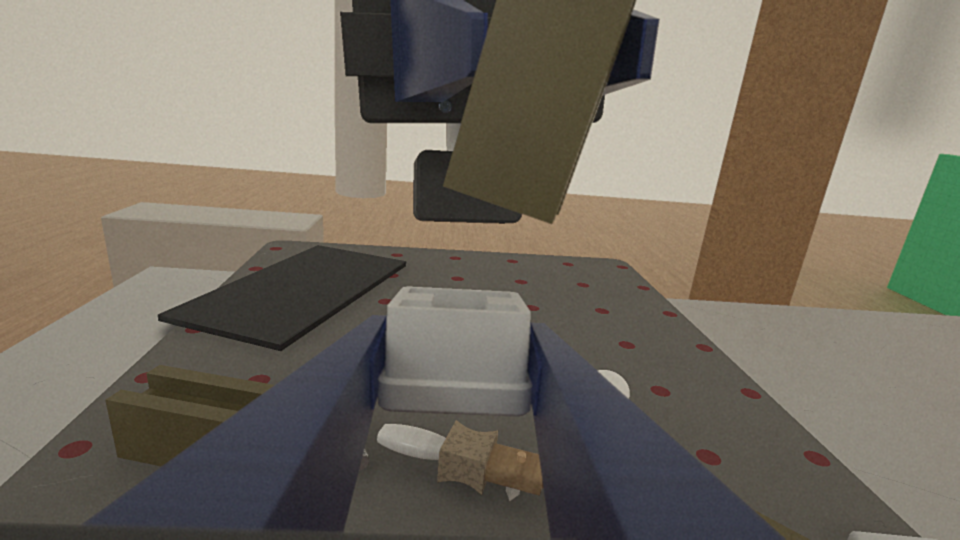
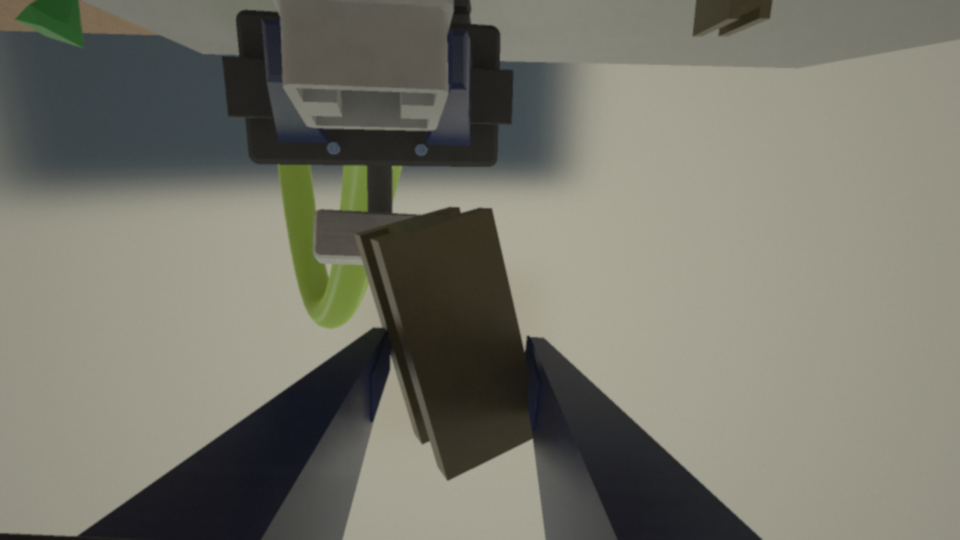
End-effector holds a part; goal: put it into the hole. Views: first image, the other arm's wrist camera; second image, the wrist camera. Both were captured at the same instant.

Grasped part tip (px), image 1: [506, 200]
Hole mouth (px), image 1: [460, 298]
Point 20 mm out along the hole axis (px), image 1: [464, 220]
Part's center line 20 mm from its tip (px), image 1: [532, 121]
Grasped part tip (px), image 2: [418, 221]
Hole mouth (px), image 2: [370, 111]
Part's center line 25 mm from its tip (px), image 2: [444, 319]
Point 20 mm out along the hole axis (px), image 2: [373, 198]
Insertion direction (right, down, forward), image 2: [-0.02, -1.00, -0.04]
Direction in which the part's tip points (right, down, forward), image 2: [-0.23, -0.94, -0.25]
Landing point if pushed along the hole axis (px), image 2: [415, 112]
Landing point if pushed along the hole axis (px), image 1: [500, 300]

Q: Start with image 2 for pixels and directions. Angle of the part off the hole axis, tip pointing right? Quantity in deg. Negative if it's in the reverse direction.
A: -14

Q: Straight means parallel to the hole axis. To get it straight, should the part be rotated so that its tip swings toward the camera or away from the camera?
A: Away from the camera

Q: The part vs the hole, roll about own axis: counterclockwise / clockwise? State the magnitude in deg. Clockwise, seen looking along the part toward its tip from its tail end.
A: 13° clockwise

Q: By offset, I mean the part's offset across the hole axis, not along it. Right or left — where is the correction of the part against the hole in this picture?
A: Left

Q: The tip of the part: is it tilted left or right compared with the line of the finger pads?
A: Left

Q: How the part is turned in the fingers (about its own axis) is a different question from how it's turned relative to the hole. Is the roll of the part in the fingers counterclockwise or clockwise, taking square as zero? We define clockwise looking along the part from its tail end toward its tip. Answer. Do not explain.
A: Clockwise

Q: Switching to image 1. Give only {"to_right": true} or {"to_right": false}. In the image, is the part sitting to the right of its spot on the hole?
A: {"to_right": true}
